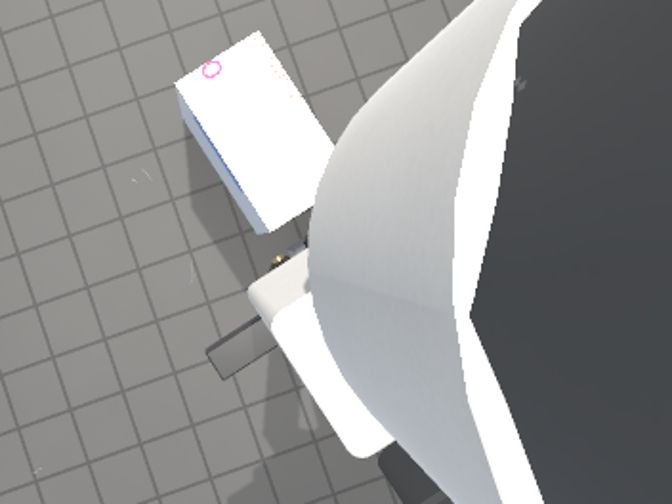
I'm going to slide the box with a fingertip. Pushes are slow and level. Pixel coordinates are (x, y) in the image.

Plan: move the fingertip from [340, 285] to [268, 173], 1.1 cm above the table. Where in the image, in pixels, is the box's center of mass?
[257, 144]

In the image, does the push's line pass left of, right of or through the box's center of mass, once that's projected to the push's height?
Through it

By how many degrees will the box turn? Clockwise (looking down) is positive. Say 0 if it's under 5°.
0
